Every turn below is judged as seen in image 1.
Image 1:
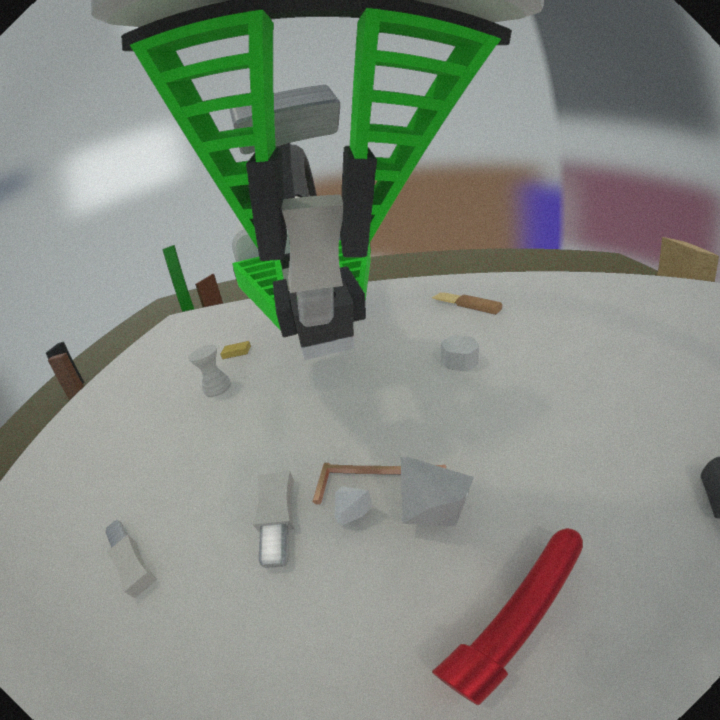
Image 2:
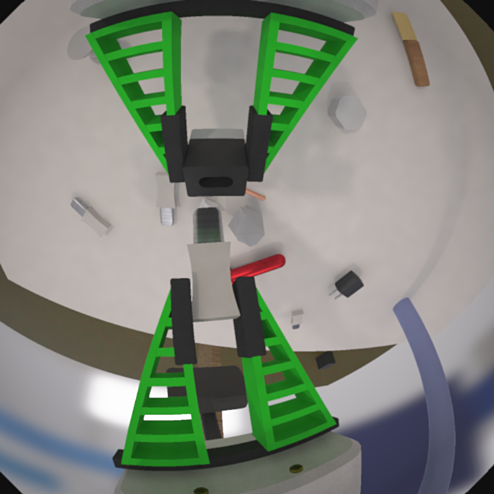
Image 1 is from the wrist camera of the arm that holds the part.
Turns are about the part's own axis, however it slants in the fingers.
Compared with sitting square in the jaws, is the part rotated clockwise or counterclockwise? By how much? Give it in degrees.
counterclockwise, 9°
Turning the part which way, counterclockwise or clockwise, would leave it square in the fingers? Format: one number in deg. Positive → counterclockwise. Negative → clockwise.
-9
